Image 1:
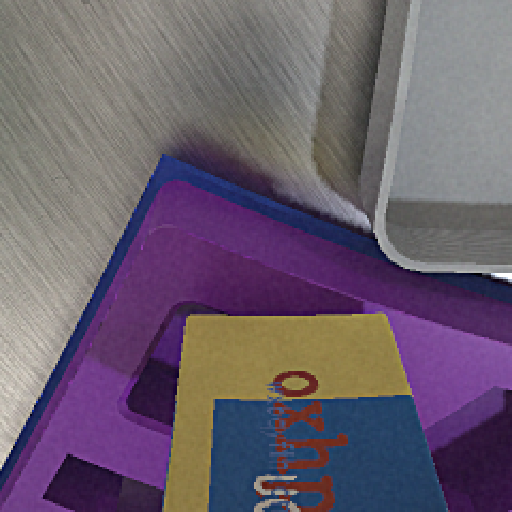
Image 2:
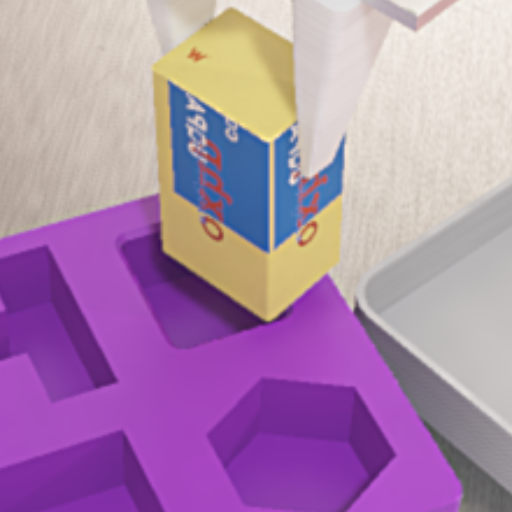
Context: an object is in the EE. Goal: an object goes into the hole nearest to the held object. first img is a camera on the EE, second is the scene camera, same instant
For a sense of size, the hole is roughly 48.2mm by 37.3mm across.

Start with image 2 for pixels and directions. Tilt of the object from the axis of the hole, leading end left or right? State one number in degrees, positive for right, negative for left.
2
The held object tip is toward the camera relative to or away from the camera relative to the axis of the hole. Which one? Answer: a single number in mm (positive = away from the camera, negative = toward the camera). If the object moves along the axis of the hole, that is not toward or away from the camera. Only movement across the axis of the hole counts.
2.9
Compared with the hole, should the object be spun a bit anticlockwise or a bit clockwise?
clockwise
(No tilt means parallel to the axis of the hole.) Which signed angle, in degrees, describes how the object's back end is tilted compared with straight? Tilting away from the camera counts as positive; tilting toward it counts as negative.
-2°
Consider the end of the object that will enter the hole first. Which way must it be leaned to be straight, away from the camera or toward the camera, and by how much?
Toward the camera, 2°
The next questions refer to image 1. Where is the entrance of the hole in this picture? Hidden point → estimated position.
x=242, y=395
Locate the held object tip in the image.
x=284, y=372
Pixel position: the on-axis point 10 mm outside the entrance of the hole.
x=243, y=419
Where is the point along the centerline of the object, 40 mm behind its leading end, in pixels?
x=293, y=492
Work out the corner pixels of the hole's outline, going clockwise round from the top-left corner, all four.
x=182, y=303, x=368, y=369, x=296, y=471, x=120, y=411
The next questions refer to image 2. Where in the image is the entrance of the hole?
x=202, y=275
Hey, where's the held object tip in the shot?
x=251, y=255
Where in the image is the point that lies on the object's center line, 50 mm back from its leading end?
x=249, y=137
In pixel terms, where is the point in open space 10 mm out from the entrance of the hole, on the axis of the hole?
x=203, y=252
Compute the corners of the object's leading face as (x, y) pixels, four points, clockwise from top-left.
x=162, y=249, x=234, y=191, x=340, y=260, x=268, y=322
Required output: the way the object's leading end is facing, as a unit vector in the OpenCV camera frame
[0.02, 0.59, 0.81]
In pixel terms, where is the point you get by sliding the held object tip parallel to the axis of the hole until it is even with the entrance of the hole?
x=250, y=269
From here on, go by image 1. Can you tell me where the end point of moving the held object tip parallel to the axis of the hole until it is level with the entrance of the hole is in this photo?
x=282, y=357
